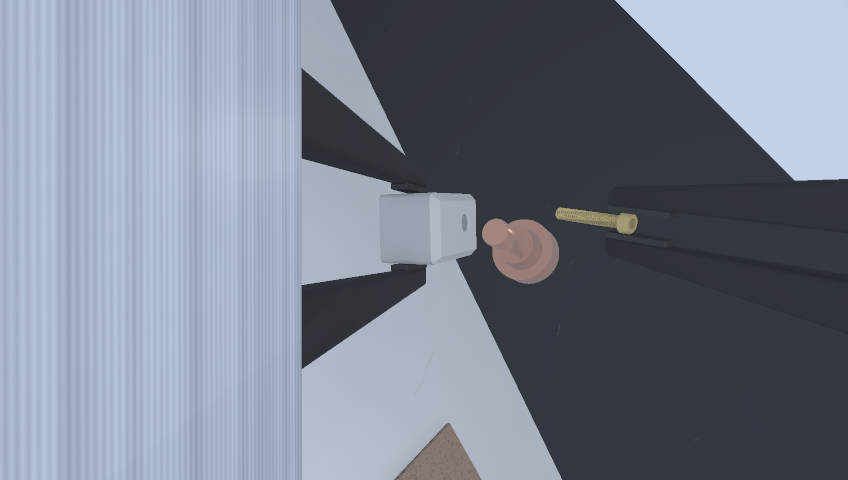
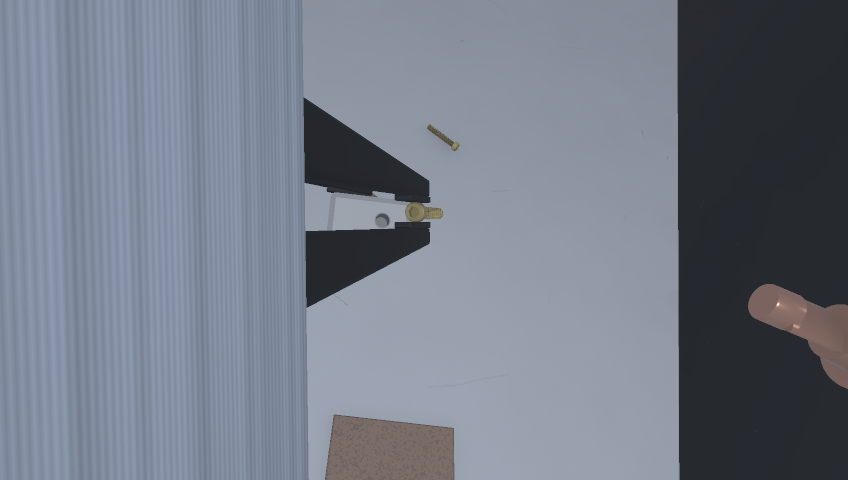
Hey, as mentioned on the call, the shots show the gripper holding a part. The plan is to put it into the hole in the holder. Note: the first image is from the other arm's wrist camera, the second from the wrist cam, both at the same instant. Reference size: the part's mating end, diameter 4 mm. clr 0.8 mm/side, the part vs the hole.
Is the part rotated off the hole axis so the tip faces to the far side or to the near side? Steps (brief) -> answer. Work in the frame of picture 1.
If it were straight, the part would be seen about 79° from end-on
It's seen about 54° from end-on
Its rear end leans 79 - 54 = 25° to the near side, so its tip points to the far side
Answer: far side
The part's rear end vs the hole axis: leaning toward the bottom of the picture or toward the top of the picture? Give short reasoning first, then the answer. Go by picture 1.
Tip at [559, 213]
20 mm back along its center line: [614, 221]
If it were straight, that would be at [624, 212]
The difference has a component of 9.0 px toward the bottom of the picture
At about 3.31 px/mm, that's 9.0 / 3.31 = 2.7 mm
Its rear end leans asin(2.7 / 20) = 8° that way, so its tip points toward the top of the picture
Answer: down
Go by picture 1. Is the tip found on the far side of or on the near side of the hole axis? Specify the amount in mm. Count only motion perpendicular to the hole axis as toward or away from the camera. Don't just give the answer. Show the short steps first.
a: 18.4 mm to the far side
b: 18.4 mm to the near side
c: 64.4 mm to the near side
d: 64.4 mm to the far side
Tip at [559, 213], hole at [465, 222]
Gap along the axis ≈ 25.6 mm
Pushed straight in, it lands at [484, 214]
Its miss has a component of 19.1 px to the far side
Scale that way ≈ 1.04 px/mm
Offset = 19.1 / 1.04 = 18.4 mm
Answer: a
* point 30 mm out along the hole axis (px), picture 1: [562, 222]
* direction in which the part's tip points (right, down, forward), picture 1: [-0.61, -0.16, 0.78]
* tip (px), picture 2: [438, 213]
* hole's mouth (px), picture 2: [382, 220]
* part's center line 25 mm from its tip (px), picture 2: [414, 212]
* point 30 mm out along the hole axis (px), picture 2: [387, 212]
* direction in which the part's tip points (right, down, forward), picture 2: [0.32, -0.03, 0.95]
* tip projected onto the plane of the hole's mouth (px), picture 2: [428, 219]
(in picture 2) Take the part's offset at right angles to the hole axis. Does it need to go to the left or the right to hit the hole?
left
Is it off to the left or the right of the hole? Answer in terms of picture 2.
right
